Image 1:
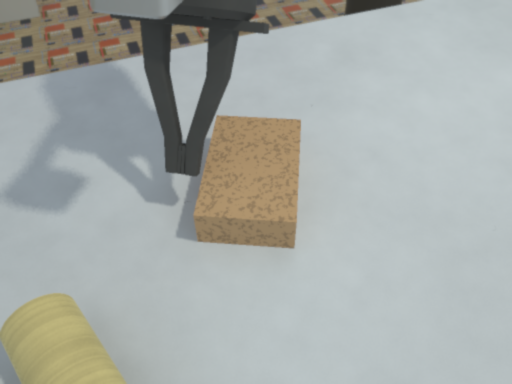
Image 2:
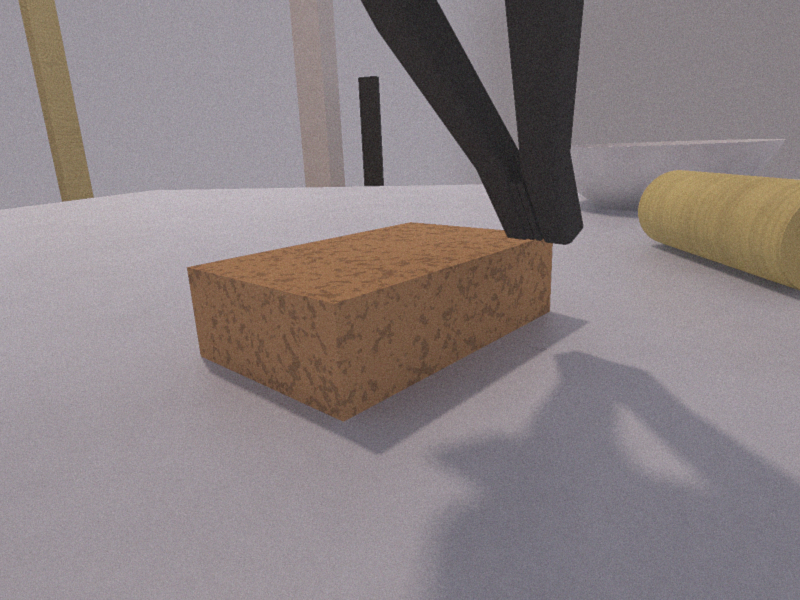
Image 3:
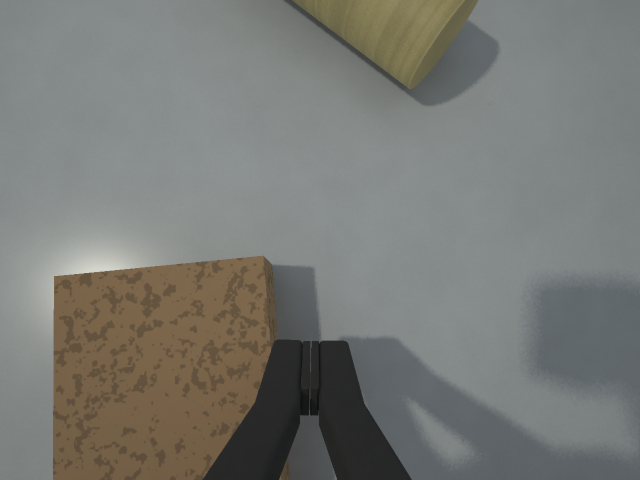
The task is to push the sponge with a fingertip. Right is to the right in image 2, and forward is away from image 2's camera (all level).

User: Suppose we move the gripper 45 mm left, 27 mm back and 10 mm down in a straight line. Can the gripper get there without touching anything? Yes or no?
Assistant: No
